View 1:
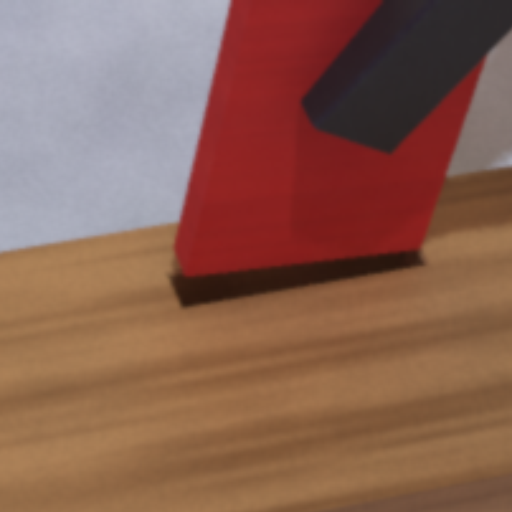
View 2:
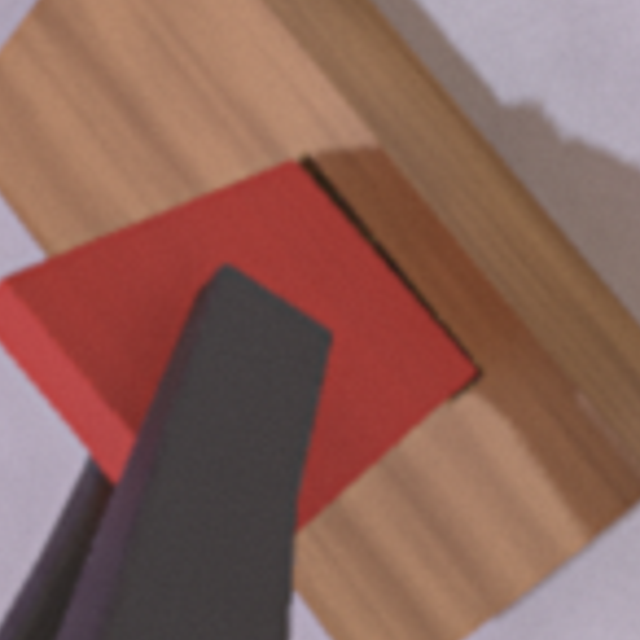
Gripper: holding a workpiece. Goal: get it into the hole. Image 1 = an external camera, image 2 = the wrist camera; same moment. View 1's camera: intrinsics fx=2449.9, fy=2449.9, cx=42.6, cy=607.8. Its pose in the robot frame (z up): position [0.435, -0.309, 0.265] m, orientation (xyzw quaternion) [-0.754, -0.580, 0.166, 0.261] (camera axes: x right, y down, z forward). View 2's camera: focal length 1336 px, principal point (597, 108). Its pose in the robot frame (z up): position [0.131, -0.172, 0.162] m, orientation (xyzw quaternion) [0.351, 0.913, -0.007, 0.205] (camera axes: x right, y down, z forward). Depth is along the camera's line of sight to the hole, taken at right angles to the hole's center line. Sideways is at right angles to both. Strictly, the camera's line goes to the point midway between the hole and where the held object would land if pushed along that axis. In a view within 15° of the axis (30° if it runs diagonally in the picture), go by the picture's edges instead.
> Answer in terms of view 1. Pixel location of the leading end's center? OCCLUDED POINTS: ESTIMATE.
(297, 249)

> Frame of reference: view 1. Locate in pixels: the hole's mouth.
(297, 268)

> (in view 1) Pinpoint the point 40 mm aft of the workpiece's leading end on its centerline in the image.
(364, 16)

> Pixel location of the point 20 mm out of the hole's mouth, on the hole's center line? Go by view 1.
(319, 160)

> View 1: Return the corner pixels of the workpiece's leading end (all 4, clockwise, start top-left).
(172, 249), (406, 222), (420, 249), (184, 277)

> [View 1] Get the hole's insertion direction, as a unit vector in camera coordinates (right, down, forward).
[-0.05, 0.59, 0.81]

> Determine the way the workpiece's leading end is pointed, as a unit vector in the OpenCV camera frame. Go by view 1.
[-0.12, 0.60, 0.79]

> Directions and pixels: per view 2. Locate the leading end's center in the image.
(372, 276)

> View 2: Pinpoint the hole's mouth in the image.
(377, 277)

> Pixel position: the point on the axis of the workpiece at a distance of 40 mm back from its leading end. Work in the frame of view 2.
(165, 405)

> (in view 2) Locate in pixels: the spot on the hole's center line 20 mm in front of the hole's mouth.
(281, 321)

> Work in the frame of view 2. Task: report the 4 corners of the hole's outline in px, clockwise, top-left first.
(306, 153), (482, 374), (450, 402), (277, 184)

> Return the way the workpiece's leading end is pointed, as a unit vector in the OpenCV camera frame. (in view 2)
[0.33, -0.19, 0.93]

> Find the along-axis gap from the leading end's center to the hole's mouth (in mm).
2.5 mm

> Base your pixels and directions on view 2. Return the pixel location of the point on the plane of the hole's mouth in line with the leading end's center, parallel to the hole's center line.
(382, 271)

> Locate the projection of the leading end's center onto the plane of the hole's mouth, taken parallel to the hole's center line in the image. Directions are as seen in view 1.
(295, 262)

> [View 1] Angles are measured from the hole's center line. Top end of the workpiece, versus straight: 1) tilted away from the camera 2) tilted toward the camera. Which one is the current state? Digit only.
1

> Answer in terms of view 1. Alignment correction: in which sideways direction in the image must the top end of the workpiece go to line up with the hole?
Left

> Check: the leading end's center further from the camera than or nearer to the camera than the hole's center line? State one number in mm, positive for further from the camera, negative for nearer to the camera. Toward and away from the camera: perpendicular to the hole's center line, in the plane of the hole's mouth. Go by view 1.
1.0

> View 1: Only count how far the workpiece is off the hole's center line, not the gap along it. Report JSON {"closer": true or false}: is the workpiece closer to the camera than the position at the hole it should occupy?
{"closer": false}

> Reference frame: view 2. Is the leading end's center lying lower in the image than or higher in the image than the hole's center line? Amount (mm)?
higher, 0.3 mm
